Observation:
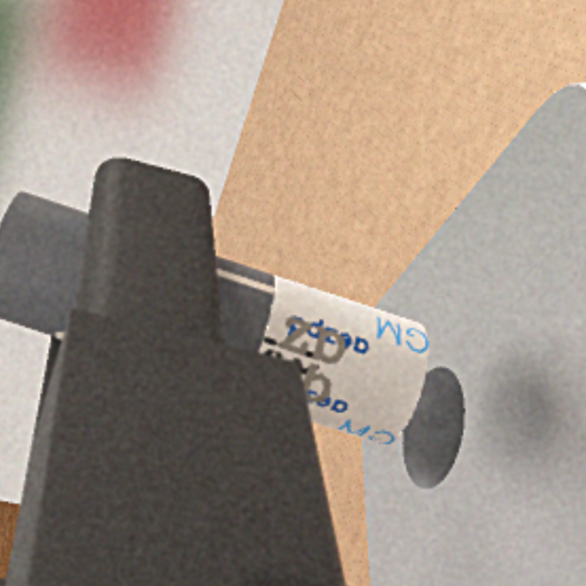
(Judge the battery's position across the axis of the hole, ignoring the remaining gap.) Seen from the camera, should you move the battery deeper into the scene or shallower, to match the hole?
Deeper
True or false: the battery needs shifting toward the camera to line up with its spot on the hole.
False
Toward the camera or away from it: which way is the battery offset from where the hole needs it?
Toward
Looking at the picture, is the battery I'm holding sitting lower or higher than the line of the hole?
higher
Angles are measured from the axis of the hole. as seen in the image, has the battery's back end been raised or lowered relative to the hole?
it's been raised.
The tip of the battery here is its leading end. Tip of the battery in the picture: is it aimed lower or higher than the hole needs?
lower
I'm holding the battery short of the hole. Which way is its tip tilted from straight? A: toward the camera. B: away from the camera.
A
